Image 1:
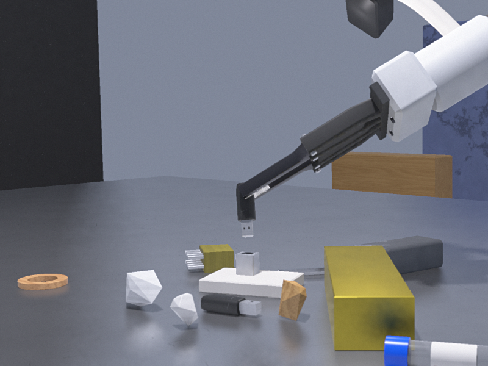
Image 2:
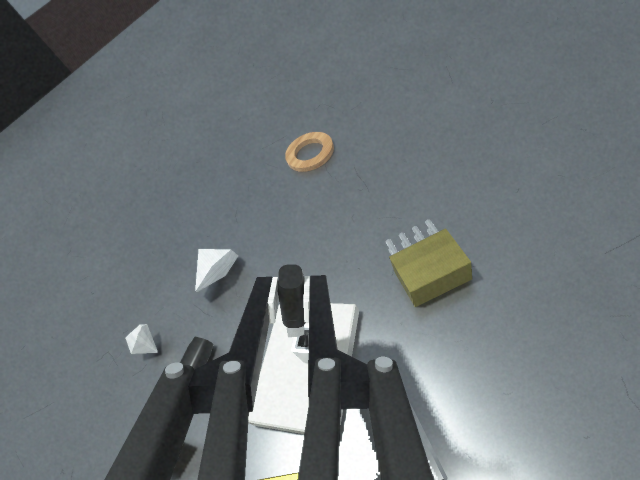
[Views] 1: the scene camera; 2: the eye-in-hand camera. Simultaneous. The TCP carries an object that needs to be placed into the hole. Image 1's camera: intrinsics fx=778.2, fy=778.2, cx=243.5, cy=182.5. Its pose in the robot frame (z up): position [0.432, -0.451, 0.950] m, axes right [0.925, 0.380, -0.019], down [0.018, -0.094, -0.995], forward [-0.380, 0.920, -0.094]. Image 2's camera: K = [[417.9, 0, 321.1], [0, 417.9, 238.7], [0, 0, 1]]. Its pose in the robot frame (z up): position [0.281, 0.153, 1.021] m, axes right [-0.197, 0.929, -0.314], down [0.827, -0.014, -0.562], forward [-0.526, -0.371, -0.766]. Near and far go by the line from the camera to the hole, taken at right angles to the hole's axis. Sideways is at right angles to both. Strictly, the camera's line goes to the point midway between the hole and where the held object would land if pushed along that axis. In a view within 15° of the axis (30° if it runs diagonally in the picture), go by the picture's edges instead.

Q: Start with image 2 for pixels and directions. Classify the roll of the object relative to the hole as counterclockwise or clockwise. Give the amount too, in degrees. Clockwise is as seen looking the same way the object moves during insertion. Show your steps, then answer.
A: Across its lower end, its midline runs from (288, 329) to (304, 329)
Matched to the hole, that would run from (288, 327) to (304, 331)
So it's rolled about 14° counterclockwise
Answer: counterclockwise, 14°
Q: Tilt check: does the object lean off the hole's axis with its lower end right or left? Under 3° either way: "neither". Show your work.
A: Lower end at (296, 329)
30 mm back along its center line: (291, 290)
If it were straight, that would be at (268, 299)
The difference has a component of 22.7 px right
At about 2.55 px/mm, that's 22.7 / 2.55 = 8.9 mm
Its top leans asin(8.9 / 30) = 17° that way, so its lower end points left
Answer: left
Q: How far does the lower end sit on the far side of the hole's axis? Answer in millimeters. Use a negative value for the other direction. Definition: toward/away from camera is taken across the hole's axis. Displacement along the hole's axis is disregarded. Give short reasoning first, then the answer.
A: Image 2: lower end at (296, 329), hole at (306, 338)
Image 1: lower end at (248, 236), hole at (247, 253)
Let g be the gap along the axis, d the offset away from image 2's camera, and s the offset to the right in image 2
s ≈ -0.7 mm
In image 2 it looks 6.1 mm out along the axis: 0.5 g + 0.86 d = 6.1
In image 1 it looks 12.2 mm out along the axis: 0.98 g - 0.09 d + 0.16 s = 12.2
Solving: g = 12.5 mm, d = -0.2 mm
Answer: -0.2
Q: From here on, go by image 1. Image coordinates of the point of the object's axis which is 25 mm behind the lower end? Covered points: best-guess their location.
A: (245, 203)
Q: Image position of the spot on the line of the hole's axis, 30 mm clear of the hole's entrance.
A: (246, 212)
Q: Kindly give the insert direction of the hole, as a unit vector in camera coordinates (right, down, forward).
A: [0.02, 1.00, 0.09]
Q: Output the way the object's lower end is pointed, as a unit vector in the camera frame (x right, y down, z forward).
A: [0.07, 0.97, -0.22]
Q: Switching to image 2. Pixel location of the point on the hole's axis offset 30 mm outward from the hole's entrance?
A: (282, 311)
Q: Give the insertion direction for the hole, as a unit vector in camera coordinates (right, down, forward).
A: [0.31, 0.56, 0.77]
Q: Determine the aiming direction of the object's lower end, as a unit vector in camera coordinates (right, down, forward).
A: [0.01, 0.67, 0.74]
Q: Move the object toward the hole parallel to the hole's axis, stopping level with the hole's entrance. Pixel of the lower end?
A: (305, 339)
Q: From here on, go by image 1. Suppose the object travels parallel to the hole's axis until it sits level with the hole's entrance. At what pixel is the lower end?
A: (248, 253)
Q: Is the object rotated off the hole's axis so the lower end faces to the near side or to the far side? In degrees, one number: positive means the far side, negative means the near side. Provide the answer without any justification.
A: -18
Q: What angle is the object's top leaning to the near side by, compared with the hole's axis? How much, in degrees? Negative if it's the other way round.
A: -18
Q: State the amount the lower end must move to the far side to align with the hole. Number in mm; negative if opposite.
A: 0.5
